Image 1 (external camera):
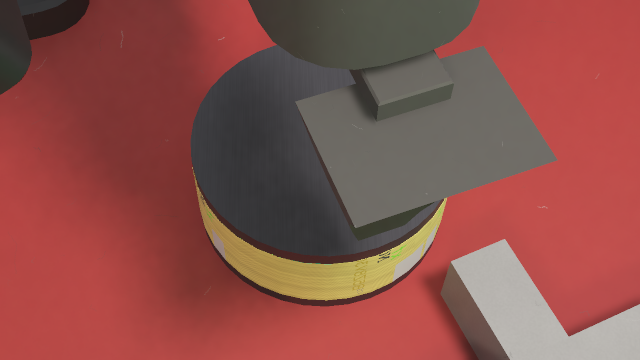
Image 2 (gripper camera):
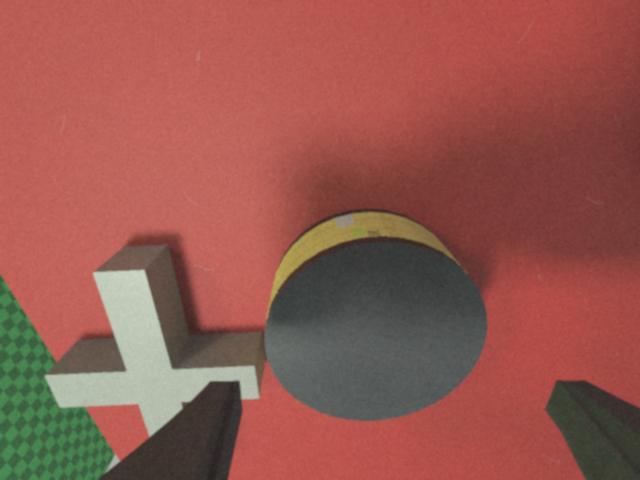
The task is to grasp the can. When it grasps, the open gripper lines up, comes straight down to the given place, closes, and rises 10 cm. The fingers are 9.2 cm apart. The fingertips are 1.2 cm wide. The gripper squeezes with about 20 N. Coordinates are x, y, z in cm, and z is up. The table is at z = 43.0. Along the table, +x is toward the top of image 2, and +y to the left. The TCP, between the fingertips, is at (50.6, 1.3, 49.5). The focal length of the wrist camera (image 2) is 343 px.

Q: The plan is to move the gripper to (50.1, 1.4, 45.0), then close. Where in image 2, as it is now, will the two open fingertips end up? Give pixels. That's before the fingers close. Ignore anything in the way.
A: (258, 317) and (475, 317)

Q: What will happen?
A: It's held firmly, and lifts cleanly.
